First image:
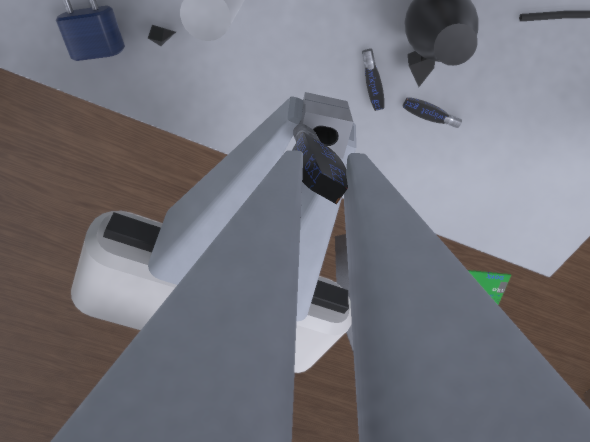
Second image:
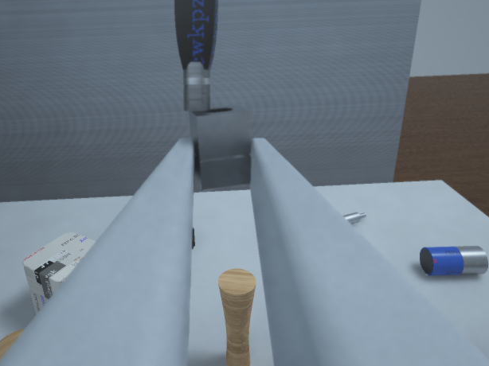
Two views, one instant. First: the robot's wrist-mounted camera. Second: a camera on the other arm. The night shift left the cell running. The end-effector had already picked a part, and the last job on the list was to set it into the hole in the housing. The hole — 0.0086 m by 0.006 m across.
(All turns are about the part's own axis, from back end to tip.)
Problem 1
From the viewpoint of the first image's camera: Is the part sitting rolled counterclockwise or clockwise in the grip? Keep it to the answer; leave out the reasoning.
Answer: Clockwise

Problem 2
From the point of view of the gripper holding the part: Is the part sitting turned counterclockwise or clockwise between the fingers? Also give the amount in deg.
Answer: 30.7° clockwise

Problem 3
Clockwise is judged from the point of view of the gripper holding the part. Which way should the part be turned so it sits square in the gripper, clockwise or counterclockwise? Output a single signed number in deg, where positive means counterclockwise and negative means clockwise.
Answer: 30.7
